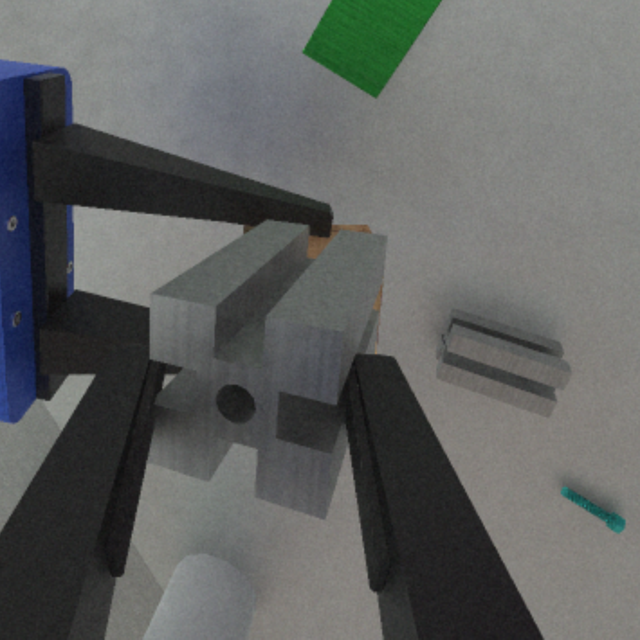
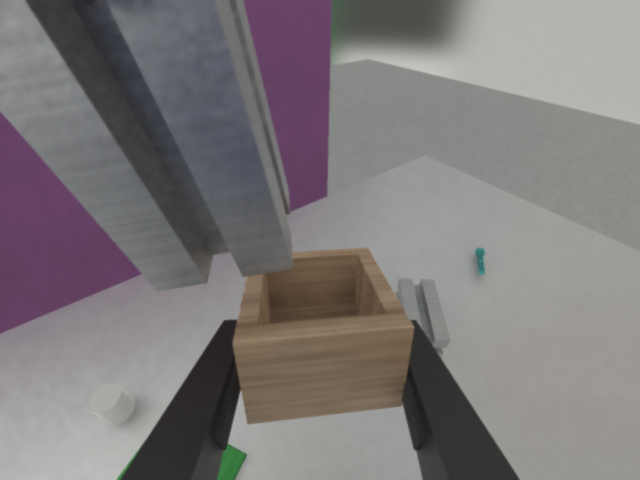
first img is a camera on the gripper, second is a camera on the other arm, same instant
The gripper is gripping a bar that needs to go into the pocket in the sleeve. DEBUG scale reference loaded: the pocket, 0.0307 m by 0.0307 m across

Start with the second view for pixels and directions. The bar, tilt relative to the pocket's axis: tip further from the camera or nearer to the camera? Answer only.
Further

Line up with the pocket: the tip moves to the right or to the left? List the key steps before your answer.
Tip at (232, 233), pocket at (316, 283)
Gap along the axis ≈ 16.3 mm
Pushed straight in, it lands at (240, 287)
Its miss has a component of 76.4 px to the left
Scale that way ≈ 3.61 px/mm
Offset = 76.4 / 3.61 = 21.2 mm
So: Right

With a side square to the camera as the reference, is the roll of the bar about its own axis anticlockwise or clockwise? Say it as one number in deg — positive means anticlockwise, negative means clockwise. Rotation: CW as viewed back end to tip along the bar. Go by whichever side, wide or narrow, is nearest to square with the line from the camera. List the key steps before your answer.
Across its tip, its midline runs from (174, 243) to (290, 223)
Square to the camera, that would run from (172, 258) to (286, 211)
So it's rolled about 21° clockwise
So: -21

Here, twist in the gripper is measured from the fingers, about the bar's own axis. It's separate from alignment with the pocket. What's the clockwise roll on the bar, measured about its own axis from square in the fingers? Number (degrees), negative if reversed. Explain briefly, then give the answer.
Across its tip, its midline runs from (174, 243) to (290, 223)
Square in the fingers, that would run from (173, 244) to (290, 222)
So it's rolled about 1° clockwise
So: 1

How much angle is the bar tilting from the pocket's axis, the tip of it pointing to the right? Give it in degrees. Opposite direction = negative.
10

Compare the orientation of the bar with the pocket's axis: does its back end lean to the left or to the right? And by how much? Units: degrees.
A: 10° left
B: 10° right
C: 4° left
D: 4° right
A

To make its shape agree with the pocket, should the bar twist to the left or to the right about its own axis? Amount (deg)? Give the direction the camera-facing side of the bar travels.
Right, 1°

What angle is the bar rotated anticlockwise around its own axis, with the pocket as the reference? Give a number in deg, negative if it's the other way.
-1
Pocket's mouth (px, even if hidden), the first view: (309, 322)
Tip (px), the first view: (320, 284)
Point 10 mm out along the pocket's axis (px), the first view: (312, 342)
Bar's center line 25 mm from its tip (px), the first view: (293, 322)
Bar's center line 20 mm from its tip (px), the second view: (200, 163)
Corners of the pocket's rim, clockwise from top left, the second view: (264, 260), (357, 254), (386, 313), (257, 324)
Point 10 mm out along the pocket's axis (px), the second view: (316, 251)
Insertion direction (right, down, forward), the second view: [0.01, 0.90, 0.43]
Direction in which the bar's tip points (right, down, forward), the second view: [0.12, 0.71, 0.70]
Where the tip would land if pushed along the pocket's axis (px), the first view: (314, 257)

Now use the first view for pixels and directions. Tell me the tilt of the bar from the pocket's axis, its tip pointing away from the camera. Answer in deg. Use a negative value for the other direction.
12

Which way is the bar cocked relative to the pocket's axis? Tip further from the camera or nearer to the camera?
Further
